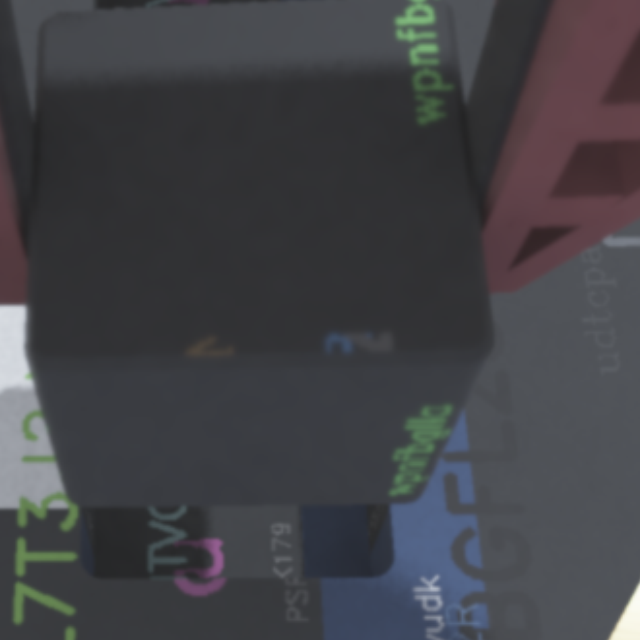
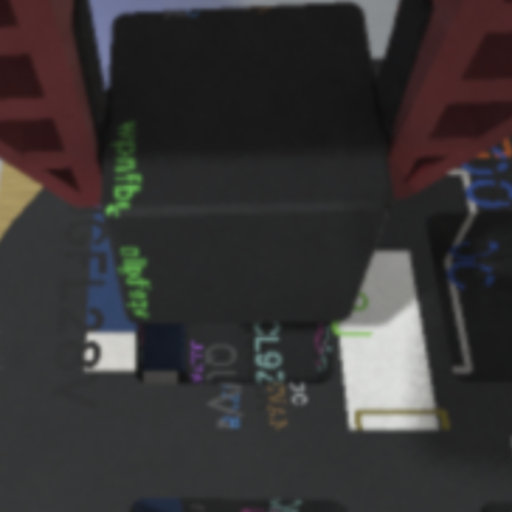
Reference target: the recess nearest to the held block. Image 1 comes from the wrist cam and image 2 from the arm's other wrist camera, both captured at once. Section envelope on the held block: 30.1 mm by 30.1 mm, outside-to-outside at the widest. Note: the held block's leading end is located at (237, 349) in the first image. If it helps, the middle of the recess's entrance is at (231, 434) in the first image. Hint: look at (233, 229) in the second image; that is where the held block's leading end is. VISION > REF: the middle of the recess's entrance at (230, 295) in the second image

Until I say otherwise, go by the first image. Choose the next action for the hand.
It's lined up and straight, so slide it straight in.
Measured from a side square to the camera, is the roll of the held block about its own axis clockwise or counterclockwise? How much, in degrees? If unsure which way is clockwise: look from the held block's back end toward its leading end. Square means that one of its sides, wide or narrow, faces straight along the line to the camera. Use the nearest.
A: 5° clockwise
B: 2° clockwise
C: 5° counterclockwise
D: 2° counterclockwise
C
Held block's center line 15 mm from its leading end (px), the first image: (243, 258)
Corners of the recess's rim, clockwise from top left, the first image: (85, 306), (373, 299), (396, 577), (79, 579)
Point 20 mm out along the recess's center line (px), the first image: (237, 344)
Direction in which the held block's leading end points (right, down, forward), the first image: [0.09, 0.39, 0.92]
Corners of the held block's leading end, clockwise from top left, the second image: (135, 153), (327, 147), (347, 319), (129, 321)
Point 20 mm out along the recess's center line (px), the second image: (233, 228)
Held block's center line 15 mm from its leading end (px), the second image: (236, 163)
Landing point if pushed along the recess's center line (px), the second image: (230, 295)
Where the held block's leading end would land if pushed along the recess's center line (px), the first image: (232, 435)
